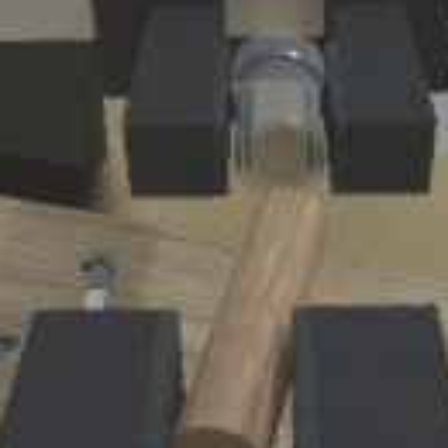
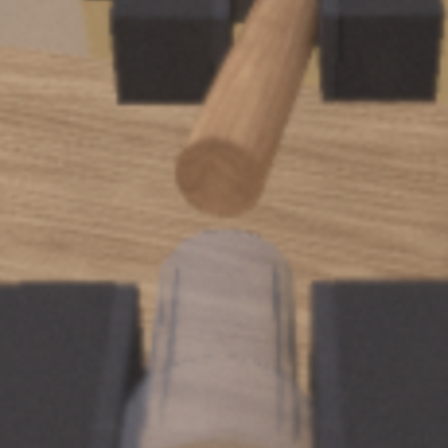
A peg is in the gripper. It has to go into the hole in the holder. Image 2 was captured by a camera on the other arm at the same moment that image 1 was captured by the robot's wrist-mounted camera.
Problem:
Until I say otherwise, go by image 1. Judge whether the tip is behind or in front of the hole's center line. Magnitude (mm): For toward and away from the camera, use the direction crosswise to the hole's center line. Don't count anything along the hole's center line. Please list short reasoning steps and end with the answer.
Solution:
Image 1: tip at [291, 222], hole at [279, 160]
Image 2: tip at [219, 178], hole at [226, 283]
Let g be the gap along the axis, d the offset away from image 1's camera, and s the offset to the right in image 1
s ≈ 1.3 mm
In image 1 it looks 8.1 mm out along the axis: 0.47 g + 0.88 d - 0.01 s = 8.1
In image 2 it looks 11.7 mm out along the axis: 0.59 g - 0.81 d - 0.02 s = 11.7
Solving: g = 18.8 mm, d = -0.8 mm
Answer: in front, 0.8 mm
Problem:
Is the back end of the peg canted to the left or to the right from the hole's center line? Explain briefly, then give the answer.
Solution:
Tip at [291, 222]
30 mm back along its center line: [247, 365]
If it were straight, that would be at [297, 366]
The difference has a component of 50.5 px to the left
At about 9.07 px/mm, that's 50.5 / 9.07 = 5.6 mm
Its back end leans asin(5.6 / 30) = 11° that way, so its tip points to the right
Answer: left
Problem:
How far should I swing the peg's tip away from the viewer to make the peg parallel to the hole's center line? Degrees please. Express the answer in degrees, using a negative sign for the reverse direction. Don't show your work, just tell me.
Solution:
0
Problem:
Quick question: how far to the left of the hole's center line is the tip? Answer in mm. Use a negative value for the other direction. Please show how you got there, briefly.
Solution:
Tip at [291, 222], hole at [279, 160]
Gap along the axis ≈ 18.9 mm
Pushed straight in, it lands at [288, 155]
Its miss has a component of 8.8 px to the right
Scale that way ≈ 6.77 px/mm
Offset = 8.8 / 6.77 = 1.3 mm
Answer: -1.3
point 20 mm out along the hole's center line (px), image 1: [281, 232]
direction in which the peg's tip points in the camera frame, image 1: [0.19, -0.66, 0.73]
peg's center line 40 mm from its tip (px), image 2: [280, 33]
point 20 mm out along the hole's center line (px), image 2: [230, 180]
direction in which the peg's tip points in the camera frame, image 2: [-0.19, 0.64, -0.74]
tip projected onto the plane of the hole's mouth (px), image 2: [213, 276]
